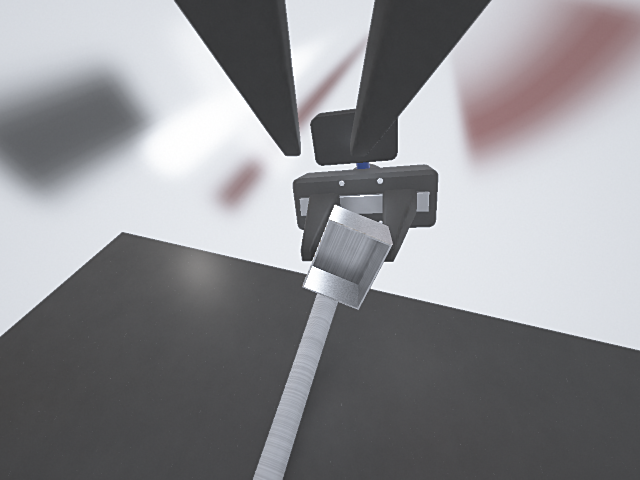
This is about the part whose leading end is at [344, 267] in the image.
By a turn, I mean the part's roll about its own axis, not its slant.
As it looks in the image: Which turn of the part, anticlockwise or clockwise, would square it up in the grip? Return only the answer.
anticlockwise
